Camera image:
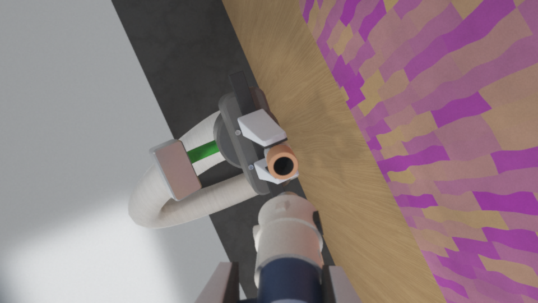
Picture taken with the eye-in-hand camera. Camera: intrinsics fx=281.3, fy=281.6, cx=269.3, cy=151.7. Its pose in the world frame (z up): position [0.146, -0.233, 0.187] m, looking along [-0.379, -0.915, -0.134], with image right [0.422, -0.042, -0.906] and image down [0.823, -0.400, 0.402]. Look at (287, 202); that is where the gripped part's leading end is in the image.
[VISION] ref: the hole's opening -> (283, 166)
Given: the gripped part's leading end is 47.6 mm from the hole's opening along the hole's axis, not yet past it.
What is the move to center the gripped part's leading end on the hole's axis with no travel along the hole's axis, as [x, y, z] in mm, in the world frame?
[2.9, -1.8, -4.9]

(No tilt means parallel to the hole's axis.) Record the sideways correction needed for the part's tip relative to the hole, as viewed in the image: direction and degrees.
Left, 11°

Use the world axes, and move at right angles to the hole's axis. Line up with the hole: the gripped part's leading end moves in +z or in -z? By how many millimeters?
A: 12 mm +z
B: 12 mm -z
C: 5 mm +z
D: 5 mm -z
D

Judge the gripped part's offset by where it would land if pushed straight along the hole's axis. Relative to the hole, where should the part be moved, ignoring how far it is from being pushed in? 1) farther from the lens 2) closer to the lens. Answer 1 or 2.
1

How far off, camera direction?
3 mm too close to the camera.

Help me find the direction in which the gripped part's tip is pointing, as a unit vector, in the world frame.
[-0.68, -0.65, -0.34]

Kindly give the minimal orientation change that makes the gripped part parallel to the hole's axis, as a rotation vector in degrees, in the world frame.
[-8, 7, 1]

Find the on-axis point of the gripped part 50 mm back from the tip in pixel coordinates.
(289, 288)

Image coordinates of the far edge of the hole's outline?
(286, 175)

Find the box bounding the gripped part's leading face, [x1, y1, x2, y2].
[275, 191, 300, 212]

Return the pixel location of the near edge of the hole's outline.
(280, 157)

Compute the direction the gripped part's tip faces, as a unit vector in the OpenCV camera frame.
[0.05, -0.43, 0.90]

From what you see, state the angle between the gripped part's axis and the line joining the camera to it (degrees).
36 degrees

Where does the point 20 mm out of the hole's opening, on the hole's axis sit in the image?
(289, 179)

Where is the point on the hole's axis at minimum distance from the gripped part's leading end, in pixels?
(299, 204)

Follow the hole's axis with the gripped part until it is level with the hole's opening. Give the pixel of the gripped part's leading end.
(274, 164)
